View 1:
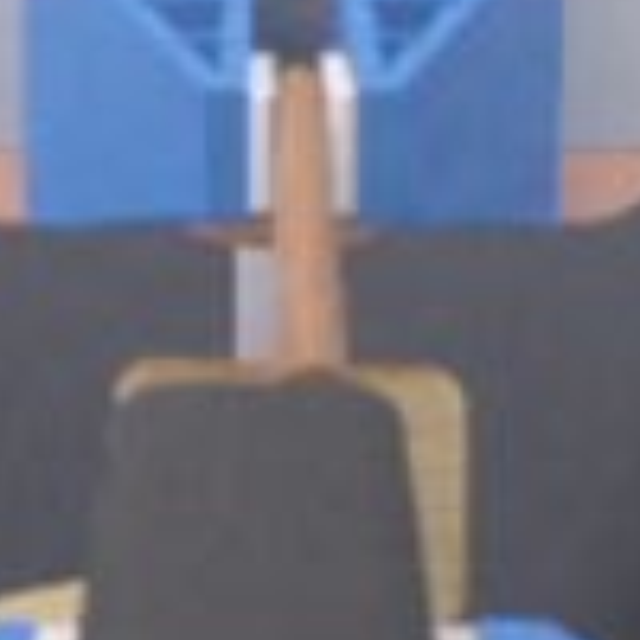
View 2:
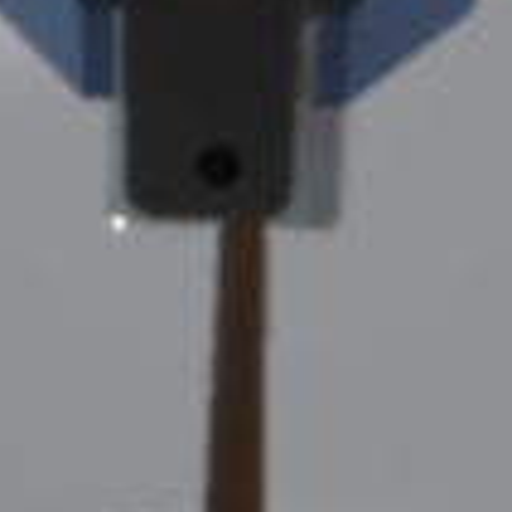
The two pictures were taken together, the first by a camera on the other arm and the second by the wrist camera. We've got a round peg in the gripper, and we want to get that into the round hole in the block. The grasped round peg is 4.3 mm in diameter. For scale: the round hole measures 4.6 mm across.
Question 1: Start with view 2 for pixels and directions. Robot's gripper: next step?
Swing the round peg's tail end 3 degrees toward the viewer, pivoting on its tip. Shift the round peg 2.5 mm to the left. Then push it straight in.
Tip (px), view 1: [313, 392]
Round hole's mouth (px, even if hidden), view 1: [274, 486]
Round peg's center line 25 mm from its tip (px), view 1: [305, 217]
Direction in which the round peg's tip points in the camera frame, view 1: [0.00, 0.32, -0.95]
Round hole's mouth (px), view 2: [218, 166]
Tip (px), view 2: [242, 233]
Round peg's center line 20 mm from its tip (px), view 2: [237, 390]
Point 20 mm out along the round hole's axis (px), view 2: [210, 290]
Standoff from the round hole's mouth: 11.5 mm
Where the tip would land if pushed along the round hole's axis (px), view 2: [245, 165]
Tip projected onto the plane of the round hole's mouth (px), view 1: [319, 488]

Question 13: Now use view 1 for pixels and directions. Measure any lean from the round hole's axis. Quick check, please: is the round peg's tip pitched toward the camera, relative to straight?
No

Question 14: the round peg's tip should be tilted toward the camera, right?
yes
